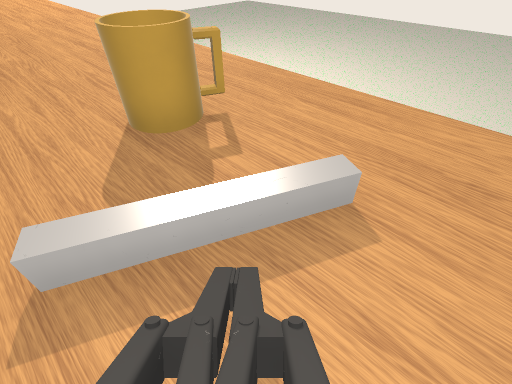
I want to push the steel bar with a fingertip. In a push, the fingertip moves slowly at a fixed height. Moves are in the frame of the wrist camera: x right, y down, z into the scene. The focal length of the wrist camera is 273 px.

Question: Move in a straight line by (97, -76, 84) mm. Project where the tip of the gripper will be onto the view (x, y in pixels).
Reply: (365, 151)

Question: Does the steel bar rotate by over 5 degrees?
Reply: Yes.
